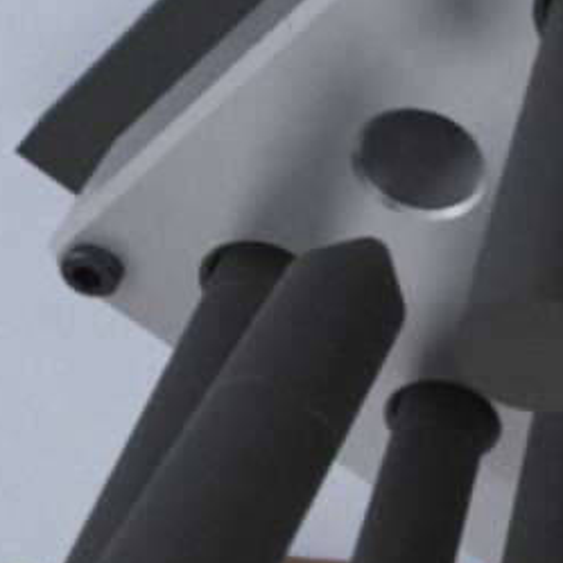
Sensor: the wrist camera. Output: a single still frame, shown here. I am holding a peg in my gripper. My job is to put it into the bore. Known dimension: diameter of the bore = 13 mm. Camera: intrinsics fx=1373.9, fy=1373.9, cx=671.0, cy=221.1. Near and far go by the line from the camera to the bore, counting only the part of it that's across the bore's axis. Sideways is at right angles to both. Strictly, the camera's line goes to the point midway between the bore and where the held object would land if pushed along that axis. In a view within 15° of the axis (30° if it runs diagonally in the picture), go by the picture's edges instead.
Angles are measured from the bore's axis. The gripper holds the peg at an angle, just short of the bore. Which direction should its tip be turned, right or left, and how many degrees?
Left, 6 degrees
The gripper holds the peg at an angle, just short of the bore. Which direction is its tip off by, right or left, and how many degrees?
Right, 6 degrees
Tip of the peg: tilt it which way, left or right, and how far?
6° to the left
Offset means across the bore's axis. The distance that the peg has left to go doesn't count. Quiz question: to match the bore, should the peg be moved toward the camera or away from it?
Away from it
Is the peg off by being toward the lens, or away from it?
Toward the lens, 4.1 mm.
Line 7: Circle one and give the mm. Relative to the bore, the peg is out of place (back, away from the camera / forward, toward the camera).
Forward, toward the camera, 4.1 mm
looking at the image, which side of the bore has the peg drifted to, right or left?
left
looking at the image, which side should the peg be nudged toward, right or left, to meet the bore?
right
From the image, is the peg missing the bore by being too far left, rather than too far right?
Yes
